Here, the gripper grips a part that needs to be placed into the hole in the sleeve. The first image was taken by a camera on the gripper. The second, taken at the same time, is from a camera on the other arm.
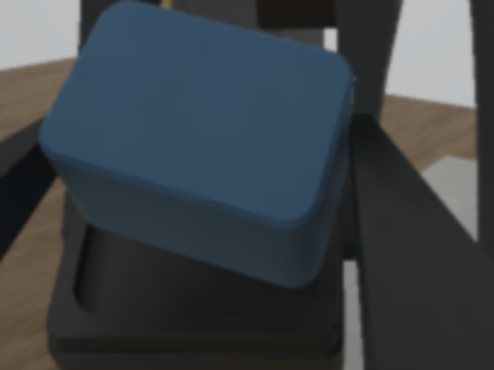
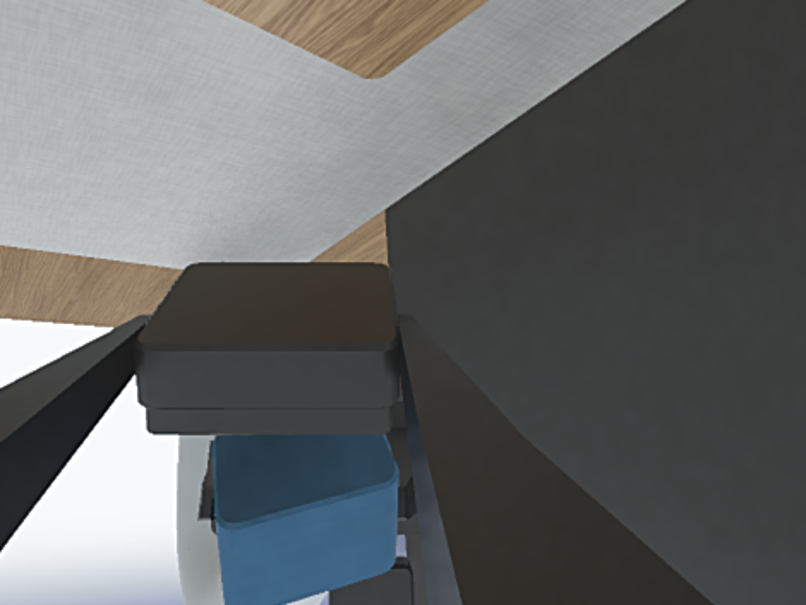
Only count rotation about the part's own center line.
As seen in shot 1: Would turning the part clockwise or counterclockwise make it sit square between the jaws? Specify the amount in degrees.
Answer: 16° counterclockwise
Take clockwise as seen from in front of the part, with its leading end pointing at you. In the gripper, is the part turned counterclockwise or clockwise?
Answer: Counterclockwise
